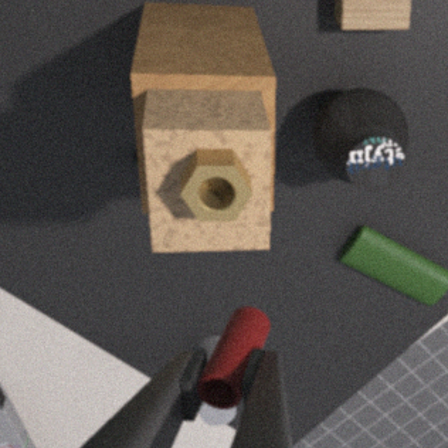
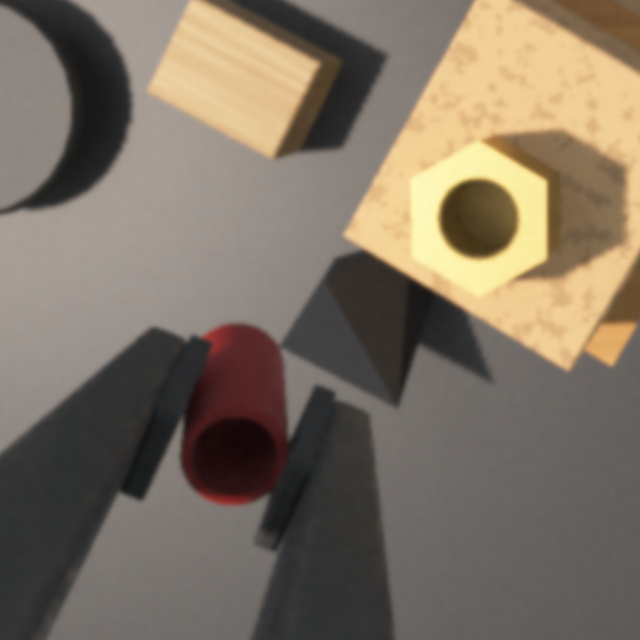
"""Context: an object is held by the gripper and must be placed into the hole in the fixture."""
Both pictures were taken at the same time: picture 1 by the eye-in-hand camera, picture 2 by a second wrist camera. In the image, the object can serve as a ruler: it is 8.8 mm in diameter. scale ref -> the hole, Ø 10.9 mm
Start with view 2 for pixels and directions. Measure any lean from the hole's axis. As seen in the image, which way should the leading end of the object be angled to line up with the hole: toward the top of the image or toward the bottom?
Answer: bottom
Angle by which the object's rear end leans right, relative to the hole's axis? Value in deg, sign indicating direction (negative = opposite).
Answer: 18
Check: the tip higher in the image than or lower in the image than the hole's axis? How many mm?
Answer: lower, 4.8 mm
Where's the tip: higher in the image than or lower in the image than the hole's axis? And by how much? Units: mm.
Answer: lower, 4.8 mm
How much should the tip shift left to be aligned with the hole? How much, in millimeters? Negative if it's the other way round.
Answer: -7.9
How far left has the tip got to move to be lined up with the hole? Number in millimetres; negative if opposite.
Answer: -7.9
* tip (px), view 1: (250, 323)
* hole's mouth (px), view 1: (217, 194)
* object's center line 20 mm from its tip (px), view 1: (222, 384)
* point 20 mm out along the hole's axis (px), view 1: (219, 224)
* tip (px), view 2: (236, 367)
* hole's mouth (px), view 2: (478, 219)
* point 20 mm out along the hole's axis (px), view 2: (449, 236)
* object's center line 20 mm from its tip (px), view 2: (235, 445)
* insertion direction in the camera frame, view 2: [0.12, -0.10, 0.99]
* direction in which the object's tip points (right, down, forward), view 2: [-0.19, -0.23, 0.95]
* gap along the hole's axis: 81.6 mm
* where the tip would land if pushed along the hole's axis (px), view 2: (423, 252)
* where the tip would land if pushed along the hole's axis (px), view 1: (231, 169)
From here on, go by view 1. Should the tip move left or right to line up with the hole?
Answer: left
